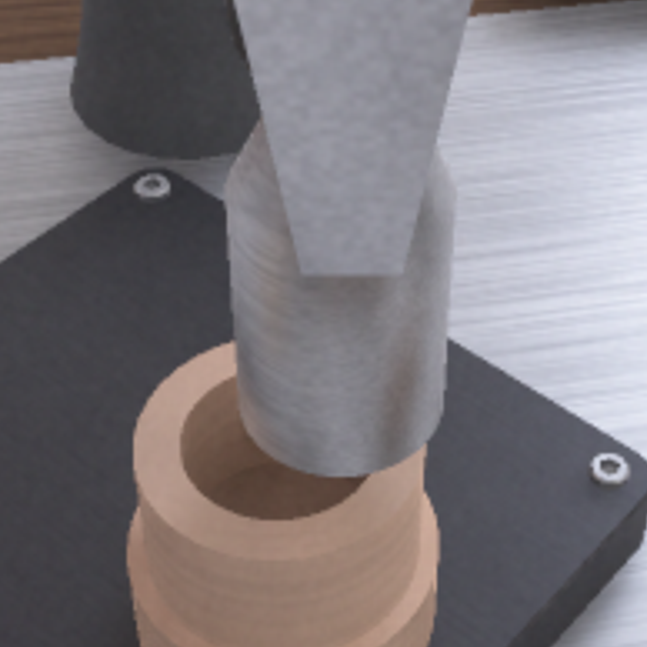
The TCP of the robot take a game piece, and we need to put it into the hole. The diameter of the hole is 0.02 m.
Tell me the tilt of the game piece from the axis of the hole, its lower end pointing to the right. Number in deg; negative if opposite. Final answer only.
0
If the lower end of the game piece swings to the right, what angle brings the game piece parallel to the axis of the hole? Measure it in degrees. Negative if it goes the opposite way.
0
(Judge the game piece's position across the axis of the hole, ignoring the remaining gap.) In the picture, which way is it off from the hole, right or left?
right
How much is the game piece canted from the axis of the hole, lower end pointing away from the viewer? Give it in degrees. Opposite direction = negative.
0
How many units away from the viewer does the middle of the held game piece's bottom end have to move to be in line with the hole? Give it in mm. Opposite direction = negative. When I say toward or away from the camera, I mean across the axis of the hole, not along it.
1.8
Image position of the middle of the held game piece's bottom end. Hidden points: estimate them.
(341,399)
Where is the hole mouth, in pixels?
(279,440)
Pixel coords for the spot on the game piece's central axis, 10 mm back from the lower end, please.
(341,327)
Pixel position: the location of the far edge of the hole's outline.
(279,366)
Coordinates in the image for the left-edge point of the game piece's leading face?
(244,402)
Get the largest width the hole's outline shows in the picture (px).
200
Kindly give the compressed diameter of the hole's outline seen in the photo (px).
153
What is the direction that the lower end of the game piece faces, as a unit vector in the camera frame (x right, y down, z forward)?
[-0.02, 0.74, 0.67]
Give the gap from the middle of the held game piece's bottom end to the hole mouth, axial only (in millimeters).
7.9
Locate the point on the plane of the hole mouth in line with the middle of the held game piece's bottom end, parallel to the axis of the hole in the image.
(341,452)
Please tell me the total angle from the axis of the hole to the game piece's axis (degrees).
0
